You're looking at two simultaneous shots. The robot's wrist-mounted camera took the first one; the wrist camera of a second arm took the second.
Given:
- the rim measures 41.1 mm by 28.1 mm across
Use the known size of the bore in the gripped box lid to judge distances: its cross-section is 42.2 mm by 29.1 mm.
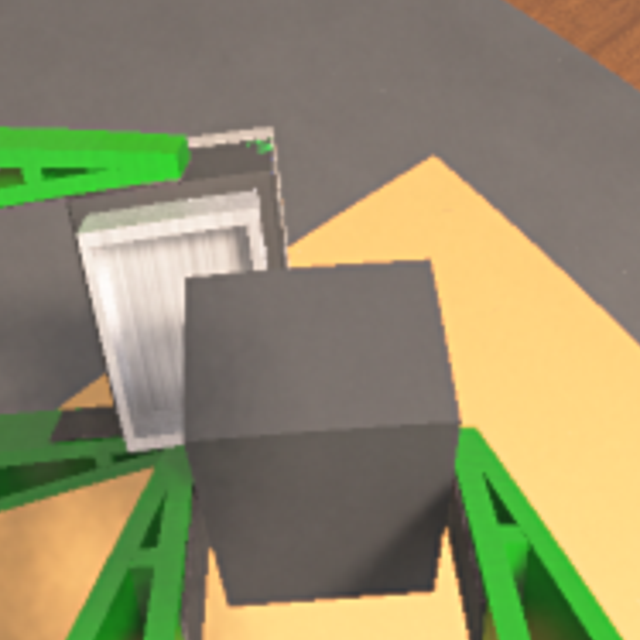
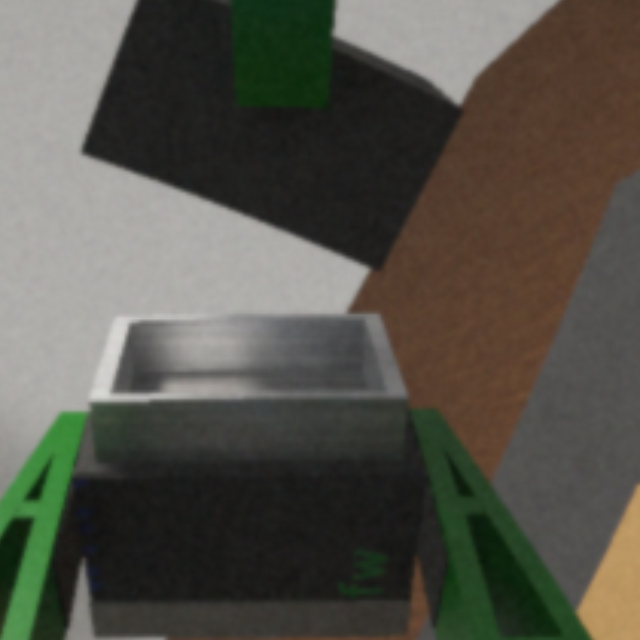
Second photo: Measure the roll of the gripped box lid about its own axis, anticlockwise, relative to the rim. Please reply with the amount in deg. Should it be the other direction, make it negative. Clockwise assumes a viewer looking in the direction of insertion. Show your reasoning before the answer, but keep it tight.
Across its leading end, its midline runs from (100, 132) to (369, 239)
Matched to the rim, that would run from (99, 133) to (368, 238)
So it's rolled about 2° clockwise
Answer: -2
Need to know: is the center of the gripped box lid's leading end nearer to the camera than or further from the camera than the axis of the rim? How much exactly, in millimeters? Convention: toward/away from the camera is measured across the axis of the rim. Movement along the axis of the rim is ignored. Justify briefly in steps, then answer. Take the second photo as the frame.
The second photo: leading end at (237, 183), rim at (247, 352)
The first photo: leading end at (314, 371), rim at (187, 337)
Let g be the gap along the axis, d the offset away from the second photo's camera, and s the offset to the right in the second photo
s ≈ -1.1 mm
In the second photo it looks 26.1 mm out along the axis: 0.91 g + 0.42 d = 26.1
In the first photo it looks 18.9 mm across the axis (right is positive): 0.96 d + 0.29 s = 18.9
Solving: g = 19.4 mm, d = 20.0 mm
Answer: 20.0 mm further
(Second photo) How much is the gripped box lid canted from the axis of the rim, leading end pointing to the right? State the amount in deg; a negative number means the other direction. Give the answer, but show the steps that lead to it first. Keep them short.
Leading end at (237, 183)
10 mm back along its center line: (262, 125)
If it were straight, that would be at (235, 120)
The difference has a component of 26.9 px to the right
At about 6.76 px/mm, that's 26.9 / 6.76 = 4.0 mm
Its back end leans asin(4.0 / 10) = 24° that way, so its leading end points to the left
Answer: -24
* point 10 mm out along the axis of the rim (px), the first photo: (182, 365)
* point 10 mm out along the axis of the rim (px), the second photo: (246, 286)
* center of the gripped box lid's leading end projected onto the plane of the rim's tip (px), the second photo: (239, 299)
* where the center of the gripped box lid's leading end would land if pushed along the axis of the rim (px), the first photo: (309, 315)
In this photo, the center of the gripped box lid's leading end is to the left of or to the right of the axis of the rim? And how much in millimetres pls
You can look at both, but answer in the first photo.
19.7 mm right
